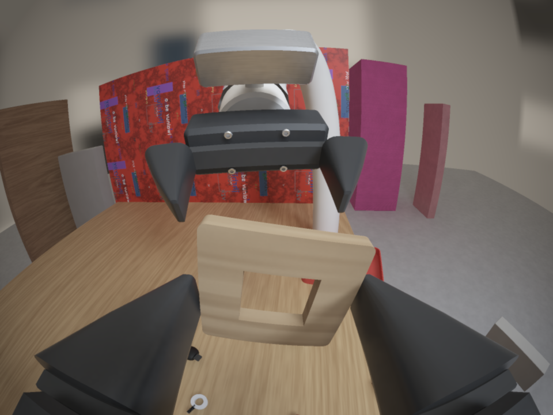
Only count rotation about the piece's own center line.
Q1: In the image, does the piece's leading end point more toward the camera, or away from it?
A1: Away
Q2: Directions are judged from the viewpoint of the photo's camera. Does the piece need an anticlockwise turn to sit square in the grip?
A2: Yes
